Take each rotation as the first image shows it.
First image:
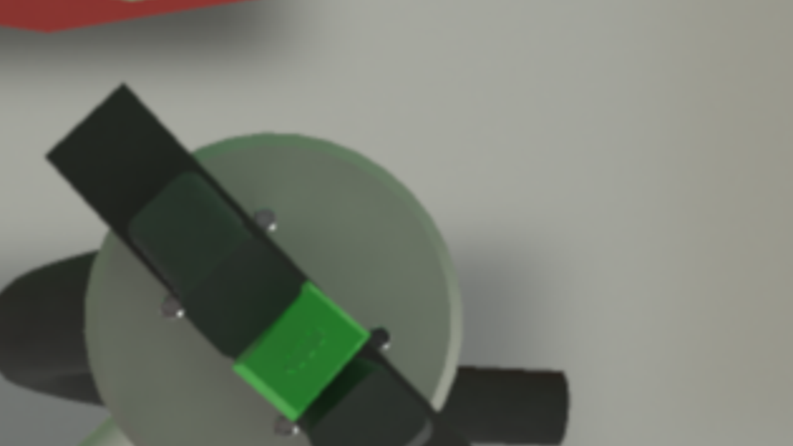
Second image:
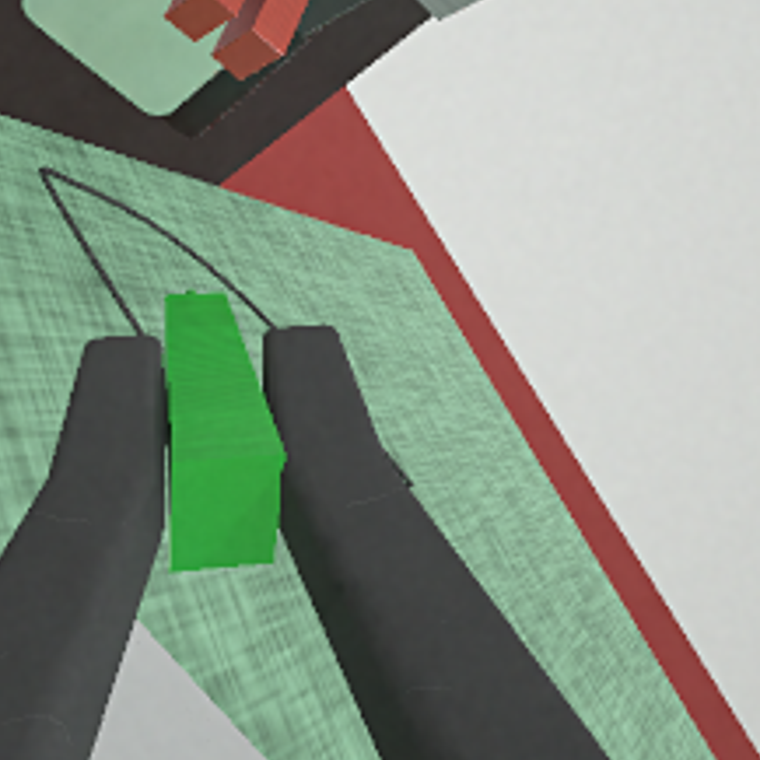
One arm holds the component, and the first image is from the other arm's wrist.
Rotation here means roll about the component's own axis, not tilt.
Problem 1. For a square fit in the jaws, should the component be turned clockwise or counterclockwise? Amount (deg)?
5° clockwise
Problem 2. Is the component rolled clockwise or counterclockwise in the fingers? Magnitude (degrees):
5° counterclockwise
